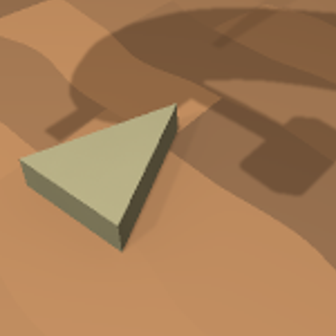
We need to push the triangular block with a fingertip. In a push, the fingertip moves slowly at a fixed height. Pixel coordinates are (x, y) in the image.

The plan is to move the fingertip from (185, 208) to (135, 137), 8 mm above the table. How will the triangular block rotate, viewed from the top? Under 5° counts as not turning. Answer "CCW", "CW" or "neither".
CCW
